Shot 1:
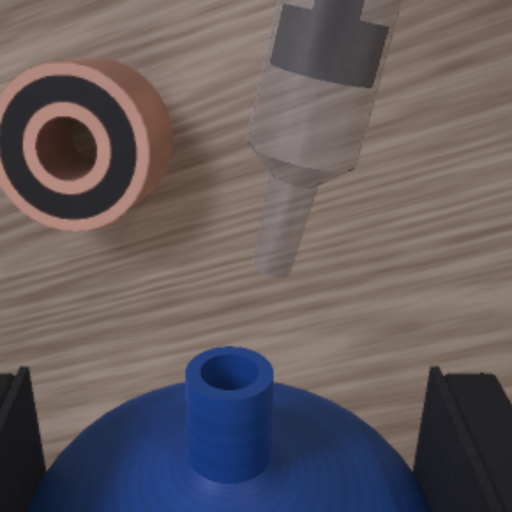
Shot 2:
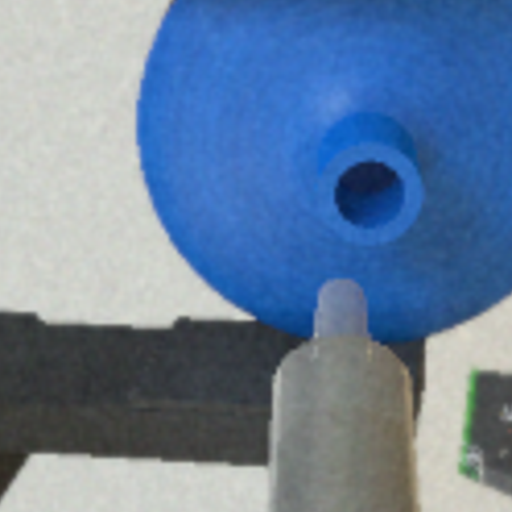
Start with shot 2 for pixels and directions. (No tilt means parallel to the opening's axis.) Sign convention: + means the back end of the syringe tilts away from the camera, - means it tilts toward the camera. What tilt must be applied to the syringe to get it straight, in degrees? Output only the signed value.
-12
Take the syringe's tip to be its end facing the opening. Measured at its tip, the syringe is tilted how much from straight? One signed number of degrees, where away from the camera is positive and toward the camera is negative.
-12°
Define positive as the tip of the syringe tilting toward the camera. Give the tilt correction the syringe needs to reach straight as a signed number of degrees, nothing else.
-12
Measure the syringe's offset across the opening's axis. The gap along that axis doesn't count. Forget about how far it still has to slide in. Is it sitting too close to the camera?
No
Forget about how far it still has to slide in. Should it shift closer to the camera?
Yes
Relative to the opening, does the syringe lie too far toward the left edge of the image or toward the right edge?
It lies too far toward the left edge.
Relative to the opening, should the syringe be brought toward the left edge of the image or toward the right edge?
It should be brought toward the right edge.
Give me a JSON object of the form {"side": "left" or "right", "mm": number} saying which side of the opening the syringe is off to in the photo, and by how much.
{"side": "left", "mm": 3}
